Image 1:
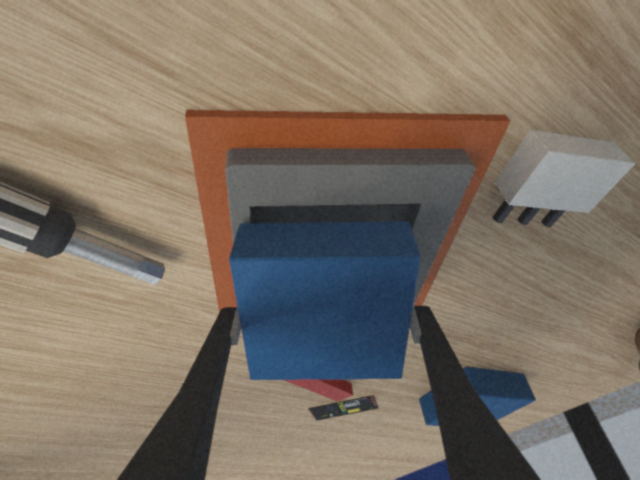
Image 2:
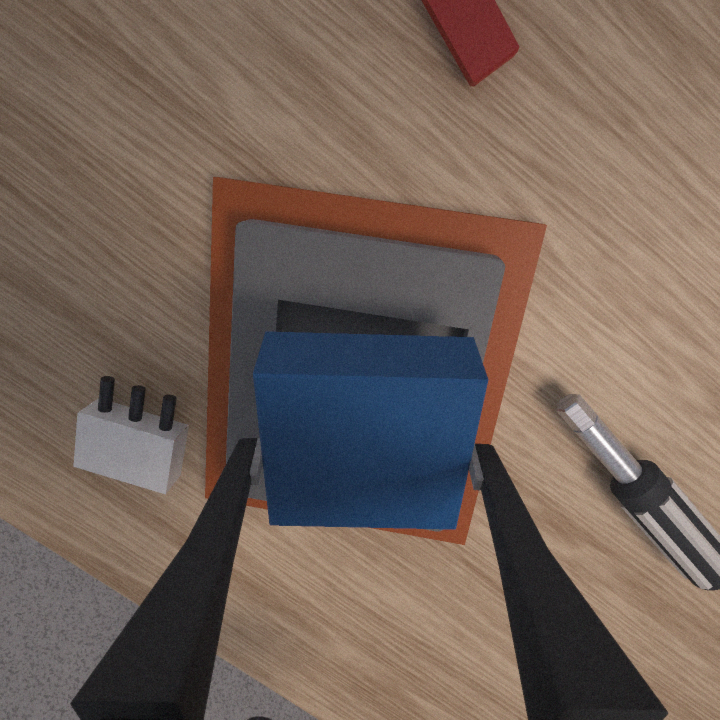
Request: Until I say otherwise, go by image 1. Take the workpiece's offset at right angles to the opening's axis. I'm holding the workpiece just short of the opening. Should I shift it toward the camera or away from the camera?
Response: I should shift it toward the camera.
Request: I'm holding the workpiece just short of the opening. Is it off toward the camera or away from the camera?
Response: It's off away from the camera.
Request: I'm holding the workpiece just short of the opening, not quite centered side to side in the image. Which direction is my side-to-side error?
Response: Leftward.
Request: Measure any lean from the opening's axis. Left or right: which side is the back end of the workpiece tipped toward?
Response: Left
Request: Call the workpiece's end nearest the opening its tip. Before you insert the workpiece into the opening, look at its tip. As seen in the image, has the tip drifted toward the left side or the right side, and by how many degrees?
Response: The right side, 5 degrees
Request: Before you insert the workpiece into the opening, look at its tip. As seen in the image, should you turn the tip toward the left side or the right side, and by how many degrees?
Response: The left side, 5 degrees
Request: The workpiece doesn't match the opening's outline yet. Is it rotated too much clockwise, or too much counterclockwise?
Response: It's rotated too much counterclockwise.
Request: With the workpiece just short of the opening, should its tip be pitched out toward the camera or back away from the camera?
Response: Out toward the camera
